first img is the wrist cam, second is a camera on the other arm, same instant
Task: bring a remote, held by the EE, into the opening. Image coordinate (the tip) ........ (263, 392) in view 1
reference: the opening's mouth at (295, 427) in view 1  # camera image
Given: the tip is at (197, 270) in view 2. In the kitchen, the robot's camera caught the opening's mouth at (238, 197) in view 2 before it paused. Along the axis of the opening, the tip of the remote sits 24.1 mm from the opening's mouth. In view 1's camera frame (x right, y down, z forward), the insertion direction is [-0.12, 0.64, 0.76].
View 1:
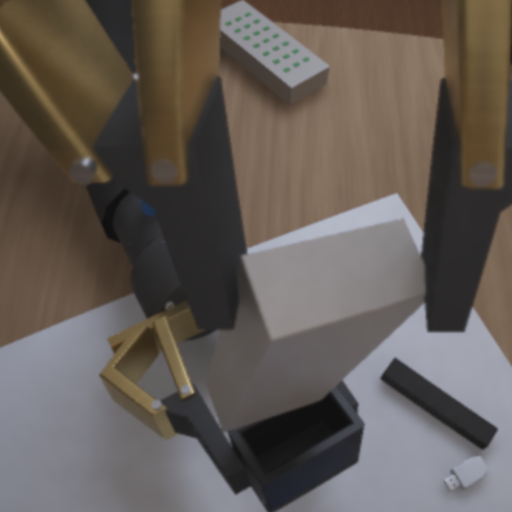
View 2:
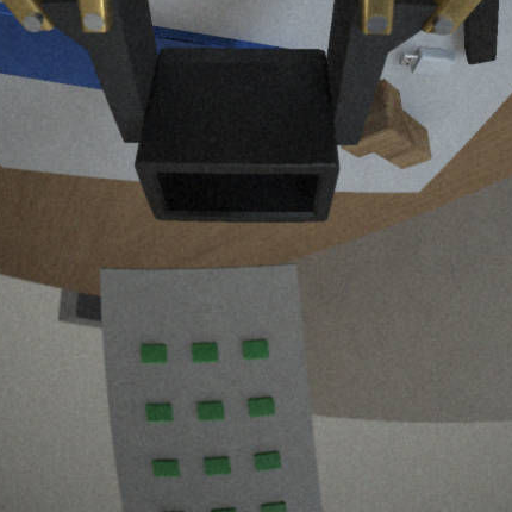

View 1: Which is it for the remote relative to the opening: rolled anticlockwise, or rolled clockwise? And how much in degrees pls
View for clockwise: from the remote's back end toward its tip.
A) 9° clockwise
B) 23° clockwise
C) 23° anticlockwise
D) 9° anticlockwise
A
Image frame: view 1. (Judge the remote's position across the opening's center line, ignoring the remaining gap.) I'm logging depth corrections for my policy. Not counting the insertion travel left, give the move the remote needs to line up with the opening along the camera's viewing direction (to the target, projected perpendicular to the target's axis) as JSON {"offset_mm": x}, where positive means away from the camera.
{"offset_mm": -4.6}
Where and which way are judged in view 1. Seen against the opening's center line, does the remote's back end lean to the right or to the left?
right
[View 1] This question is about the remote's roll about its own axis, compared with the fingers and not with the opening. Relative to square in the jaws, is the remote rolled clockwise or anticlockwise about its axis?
anticlockwise
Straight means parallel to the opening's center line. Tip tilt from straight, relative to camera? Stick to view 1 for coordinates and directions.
15° away from the camera.
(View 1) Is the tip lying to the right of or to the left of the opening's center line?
left
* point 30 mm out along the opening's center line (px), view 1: (293, 393)
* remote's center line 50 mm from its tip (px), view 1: (289, 354)
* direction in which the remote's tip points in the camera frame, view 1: [-0.36, 0.42, 0.83]
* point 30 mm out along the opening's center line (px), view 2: (235, 309)
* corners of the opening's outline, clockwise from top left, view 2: (154, 174), (319, 176), (312, 215), (167, 213)
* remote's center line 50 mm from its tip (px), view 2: (218, 487)
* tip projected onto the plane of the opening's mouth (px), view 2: (204, 178)
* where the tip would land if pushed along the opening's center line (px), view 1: (267, 419)
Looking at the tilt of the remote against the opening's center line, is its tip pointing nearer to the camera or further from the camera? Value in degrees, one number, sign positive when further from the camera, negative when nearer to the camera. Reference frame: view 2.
-18
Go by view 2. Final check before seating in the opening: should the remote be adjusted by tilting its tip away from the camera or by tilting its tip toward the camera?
It should be adjusted by tilting its tip 18° away from the camera.
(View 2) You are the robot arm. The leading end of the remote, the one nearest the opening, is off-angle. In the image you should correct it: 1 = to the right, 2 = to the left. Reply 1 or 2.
1
